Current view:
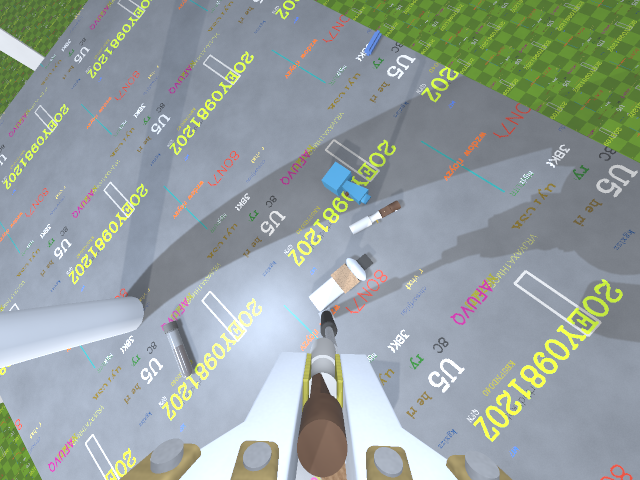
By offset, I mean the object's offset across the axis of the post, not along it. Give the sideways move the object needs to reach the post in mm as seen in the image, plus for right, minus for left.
+4.2 mm
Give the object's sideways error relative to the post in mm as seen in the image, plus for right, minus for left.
-4.2 mm
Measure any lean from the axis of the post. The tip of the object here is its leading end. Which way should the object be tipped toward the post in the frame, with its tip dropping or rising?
dropping
